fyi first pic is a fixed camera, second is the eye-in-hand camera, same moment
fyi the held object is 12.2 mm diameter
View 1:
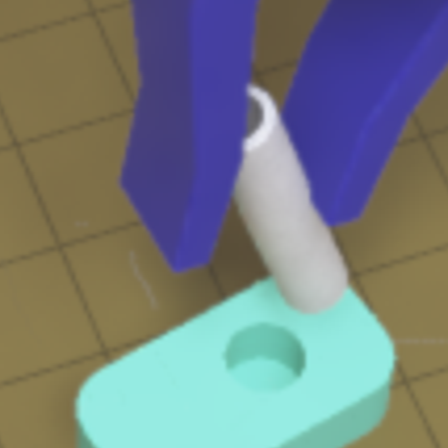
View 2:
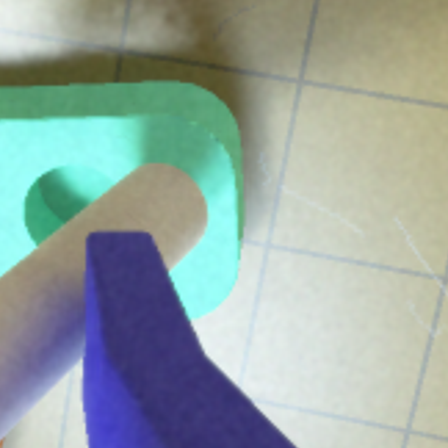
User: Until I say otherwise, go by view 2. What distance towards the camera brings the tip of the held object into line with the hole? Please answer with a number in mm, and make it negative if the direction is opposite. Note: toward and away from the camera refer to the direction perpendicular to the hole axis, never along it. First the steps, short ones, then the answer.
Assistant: View 2: leading end at (161, 209), hole at (75, 215)
View 1: leading end at (313, 282), hole at (265, 357)
Let g be the gap along the axis, d the offset away from view 2's camera, and s the offset to the right in view 2
s ≈ 10.2 mm
In view 2 it looks -4.7 mm out along the axis: 0.41 g + 0.91 d - 0.06 s = -4.7
In view 1 it looks 13.9 mm out along the axis: 0.52 g - 0.81 d + 0.25 s = 13.9
Solving: g = 8.7 mm, d = -8.4 mm
So: -8.4
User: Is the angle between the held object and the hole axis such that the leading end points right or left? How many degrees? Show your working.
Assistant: Leading end at (161, 209)
30 mm back along its center line: (58, 302)
If it were straight, that would be at (134, 314)
The difference has a component of 75.9 px left
At about 9.32 px/mm, that's 75.9 / 9.32 = 8.1 mm
Its back end leans asin(8.1 / 30) = 16° that way, so its leading end points right
So: 16° right
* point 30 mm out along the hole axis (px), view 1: (273, 264)
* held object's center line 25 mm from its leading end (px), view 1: (285, 220)
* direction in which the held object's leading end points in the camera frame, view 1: [0.23, 0.42, 0.88]
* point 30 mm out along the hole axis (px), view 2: (36, 314)
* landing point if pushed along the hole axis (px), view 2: (168, 184)
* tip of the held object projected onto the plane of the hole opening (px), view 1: (310, 308)
